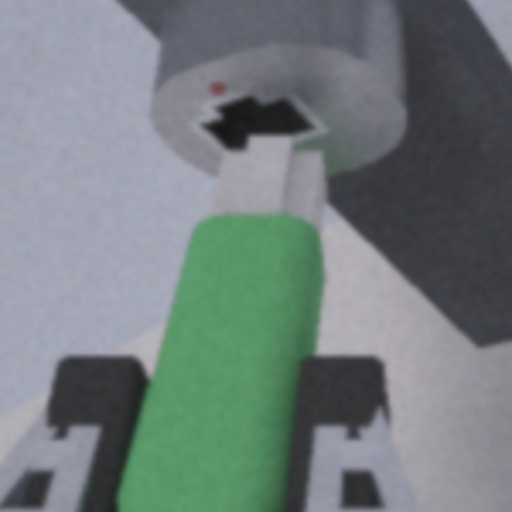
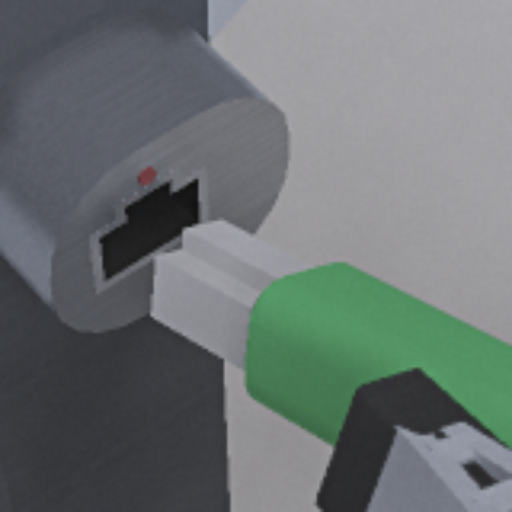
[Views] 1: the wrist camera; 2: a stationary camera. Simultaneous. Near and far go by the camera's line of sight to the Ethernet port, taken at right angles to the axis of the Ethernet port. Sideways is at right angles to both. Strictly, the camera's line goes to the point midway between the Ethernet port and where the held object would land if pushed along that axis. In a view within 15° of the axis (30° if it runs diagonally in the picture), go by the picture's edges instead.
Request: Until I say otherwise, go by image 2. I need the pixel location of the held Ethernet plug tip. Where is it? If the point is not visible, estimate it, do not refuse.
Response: (196, 273)

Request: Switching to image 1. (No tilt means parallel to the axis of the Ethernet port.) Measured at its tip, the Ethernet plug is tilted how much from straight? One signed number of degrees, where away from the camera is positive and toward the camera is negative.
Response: +17.7°

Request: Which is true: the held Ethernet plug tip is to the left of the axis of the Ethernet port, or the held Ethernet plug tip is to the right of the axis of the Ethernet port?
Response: Right

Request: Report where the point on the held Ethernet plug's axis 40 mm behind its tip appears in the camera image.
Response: (224, 436)

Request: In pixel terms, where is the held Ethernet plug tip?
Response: (276, 172)

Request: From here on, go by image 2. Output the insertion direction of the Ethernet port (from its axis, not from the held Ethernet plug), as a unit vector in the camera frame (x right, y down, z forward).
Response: [-0.59, -0.61, 0.53]

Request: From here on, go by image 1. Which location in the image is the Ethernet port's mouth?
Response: (258, 126)

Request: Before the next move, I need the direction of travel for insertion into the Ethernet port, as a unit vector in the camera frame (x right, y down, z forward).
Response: [-0.04, -0.82, 0.57]

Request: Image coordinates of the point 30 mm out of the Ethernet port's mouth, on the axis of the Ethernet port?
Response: (239, 351)

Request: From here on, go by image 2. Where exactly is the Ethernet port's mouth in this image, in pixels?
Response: (150, 229)

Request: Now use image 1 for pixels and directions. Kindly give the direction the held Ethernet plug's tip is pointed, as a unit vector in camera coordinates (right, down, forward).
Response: [-0.01, -0.60, 0.80]

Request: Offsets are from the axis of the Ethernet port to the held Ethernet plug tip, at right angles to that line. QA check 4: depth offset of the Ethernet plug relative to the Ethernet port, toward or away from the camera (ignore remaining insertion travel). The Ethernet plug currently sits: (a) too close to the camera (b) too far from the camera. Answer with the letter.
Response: b

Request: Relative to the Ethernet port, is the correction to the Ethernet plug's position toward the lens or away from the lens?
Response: Toward the lens

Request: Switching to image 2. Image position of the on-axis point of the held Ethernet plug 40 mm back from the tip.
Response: (495, 437)

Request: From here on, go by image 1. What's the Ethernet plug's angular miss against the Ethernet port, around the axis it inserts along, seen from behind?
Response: 23.8 degrees clockwise

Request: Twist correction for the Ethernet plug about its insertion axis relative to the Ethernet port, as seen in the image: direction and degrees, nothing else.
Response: counterclockwise 23.8°

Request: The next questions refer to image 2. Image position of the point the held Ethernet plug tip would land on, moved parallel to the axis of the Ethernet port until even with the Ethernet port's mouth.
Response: (162, 239)

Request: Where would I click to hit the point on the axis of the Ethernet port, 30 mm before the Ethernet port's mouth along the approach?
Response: (343, 425)

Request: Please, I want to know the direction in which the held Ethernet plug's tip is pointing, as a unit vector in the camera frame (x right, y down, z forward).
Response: [-0.63, -0.34, 0.70]

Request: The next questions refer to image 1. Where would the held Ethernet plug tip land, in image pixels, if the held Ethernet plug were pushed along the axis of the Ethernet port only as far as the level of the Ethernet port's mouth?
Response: (279, 134)
